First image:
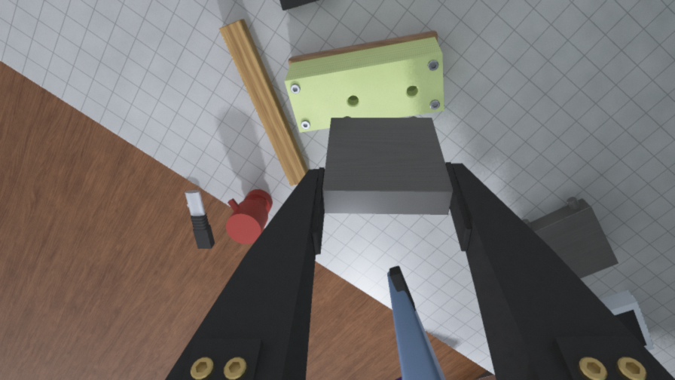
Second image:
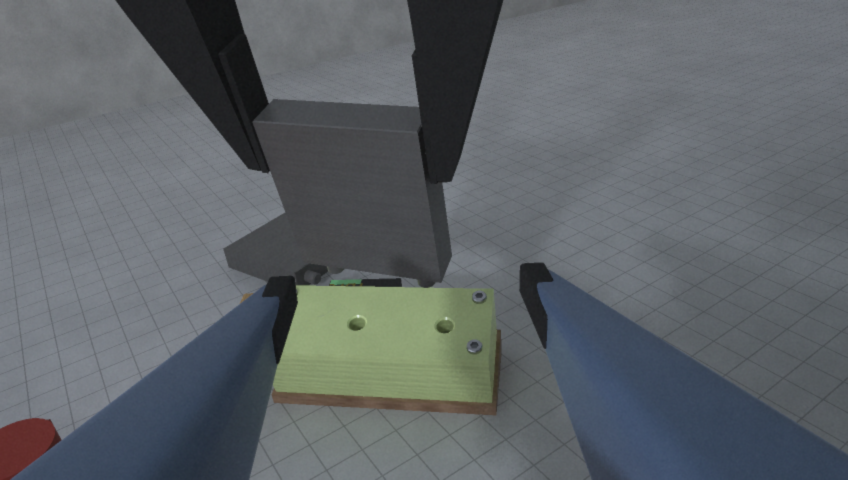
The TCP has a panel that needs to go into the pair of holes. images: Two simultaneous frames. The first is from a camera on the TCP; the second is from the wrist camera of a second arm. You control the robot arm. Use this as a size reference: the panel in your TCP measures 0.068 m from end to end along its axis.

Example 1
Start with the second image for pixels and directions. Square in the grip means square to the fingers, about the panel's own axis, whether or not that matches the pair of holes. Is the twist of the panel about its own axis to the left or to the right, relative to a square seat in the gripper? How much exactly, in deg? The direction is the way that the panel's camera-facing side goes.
Left, 3°
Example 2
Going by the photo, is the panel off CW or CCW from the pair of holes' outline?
It's off 10° CW.
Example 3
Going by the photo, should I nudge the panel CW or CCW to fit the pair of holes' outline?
Nudge it 10° CCW.
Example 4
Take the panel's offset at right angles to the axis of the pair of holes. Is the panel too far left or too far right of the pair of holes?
left
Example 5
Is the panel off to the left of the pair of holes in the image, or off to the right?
It's off to the left.
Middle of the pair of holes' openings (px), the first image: (382, 96)
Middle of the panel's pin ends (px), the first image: (379, 120)
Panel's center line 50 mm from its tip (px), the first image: (384, 176)
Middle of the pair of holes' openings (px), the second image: (400, 324)
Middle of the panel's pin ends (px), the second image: (380, 275)
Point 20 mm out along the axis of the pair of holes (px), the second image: (392, 290)
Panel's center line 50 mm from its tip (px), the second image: (353, 165)
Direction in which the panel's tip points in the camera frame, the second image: [0.13, 0.73, 0.67]
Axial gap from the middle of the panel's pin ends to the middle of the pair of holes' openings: 28.5 mm
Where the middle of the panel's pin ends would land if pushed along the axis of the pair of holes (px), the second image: (393, 324)
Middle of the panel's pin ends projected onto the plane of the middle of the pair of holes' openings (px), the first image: (378, 97)
